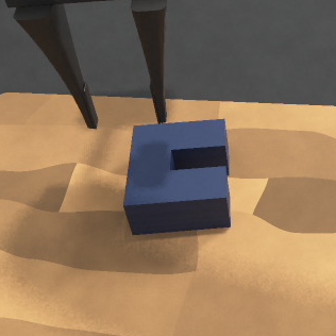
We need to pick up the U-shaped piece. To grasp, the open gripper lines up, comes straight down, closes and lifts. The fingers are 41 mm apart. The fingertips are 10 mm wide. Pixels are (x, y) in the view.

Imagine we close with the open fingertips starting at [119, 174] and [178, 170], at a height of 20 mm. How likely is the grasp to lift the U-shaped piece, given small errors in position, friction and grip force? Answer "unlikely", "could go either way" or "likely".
likely
